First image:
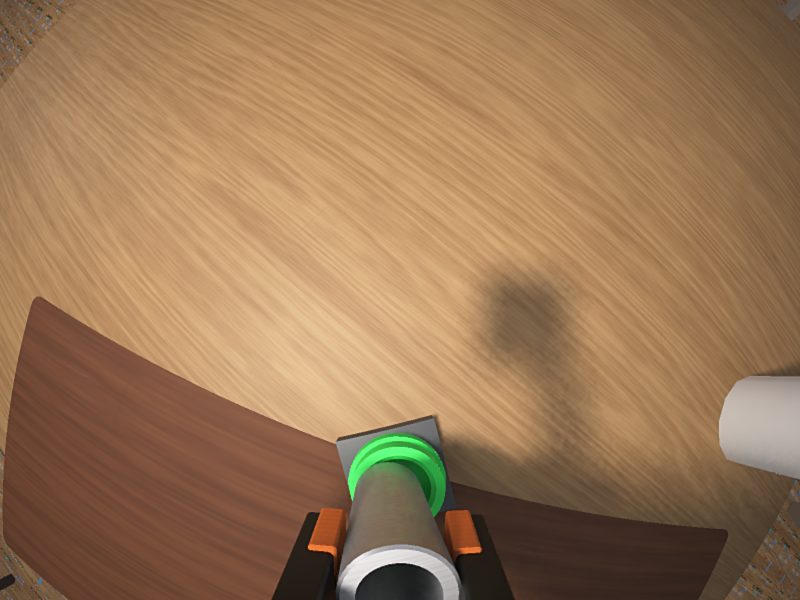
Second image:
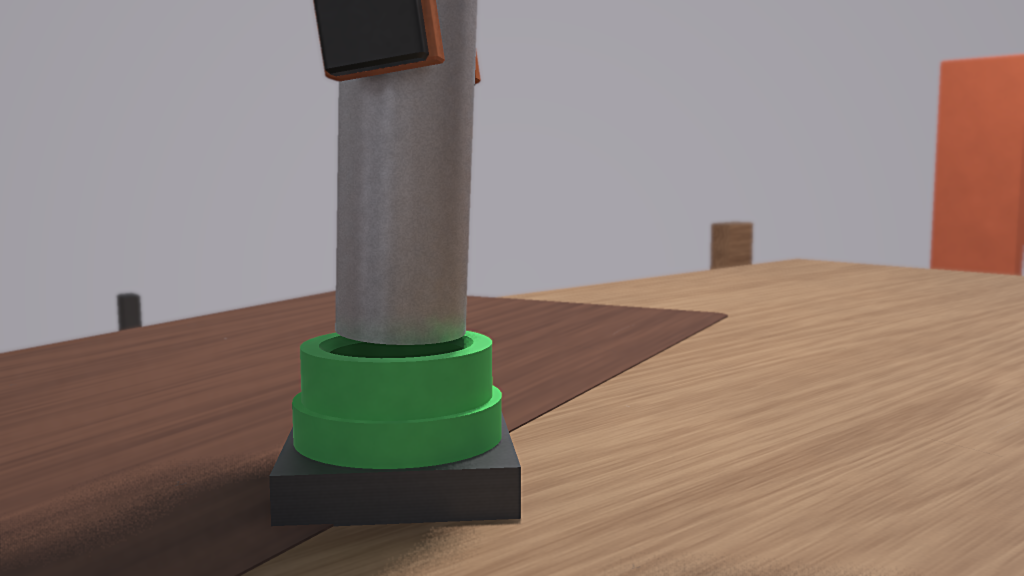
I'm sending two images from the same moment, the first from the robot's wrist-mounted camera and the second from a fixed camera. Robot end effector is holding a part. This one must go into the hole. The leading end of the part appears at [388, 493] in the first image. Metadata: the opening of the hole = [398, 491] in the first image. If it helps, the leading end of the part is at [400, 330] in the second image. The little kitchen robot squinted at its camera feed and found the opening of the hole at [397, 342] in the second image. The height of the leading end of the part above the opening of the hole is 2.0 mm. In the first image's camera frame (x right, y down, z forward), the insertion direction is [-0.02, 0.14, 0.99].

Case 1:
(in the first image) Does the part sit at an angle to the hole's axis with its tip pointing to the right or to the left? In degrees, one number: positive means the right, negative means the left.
-2
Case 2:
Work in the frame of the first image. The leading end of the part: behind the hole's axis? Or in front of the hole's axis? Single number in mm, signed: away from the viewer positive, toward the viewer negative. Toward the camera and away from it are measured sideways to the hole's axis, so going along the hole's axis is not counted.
+0.2
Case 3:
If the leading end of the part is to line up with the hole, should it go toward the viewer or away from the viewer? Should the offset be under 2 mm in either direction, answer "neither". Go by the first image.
neither
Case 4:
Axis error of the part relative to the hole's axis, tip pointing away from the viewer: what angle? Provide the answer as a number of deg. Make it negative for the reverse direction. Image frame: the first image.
+3
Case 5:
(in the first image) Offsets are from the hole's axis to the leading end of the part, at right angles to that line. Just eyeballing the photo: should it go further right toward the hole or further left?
It should go further right.
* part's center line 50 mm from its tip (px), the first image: [392, 538]
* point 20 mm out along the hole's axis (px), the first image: [399, 508]
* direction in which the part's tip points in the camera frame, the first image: [-0.05, 0.20, 0.98]
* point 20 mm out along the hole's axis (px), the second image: [395, 251]
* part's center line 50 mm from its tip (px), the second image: [406, 100]
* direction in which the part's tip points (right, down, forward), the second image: [-0.04, 0.99, 0.16]
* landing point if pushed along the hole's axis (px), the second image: [401, 339]
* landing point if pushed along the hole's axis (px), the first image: [388, 491]
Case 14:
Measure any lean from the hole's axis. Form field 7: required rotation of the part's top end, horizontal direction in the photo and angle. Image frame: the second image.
Left, 2°
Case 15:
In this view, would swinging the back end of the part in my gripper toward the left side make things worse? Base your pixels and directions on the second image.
No
